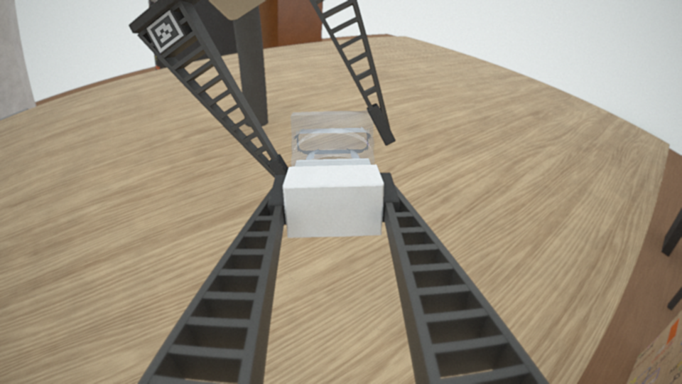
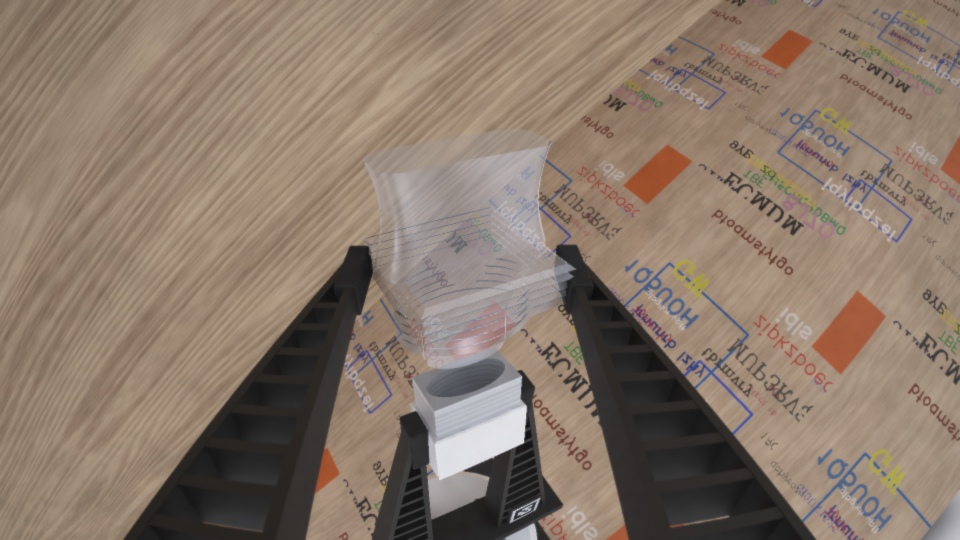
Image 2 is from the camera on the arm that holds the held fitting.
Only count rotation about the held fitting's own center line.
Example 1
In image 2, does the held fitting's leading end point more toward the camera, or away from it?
away

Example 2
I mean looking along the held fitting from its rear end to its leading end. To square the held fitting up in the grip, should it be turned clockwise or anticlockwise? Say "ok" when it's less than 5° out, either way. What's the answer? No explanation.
clockwise
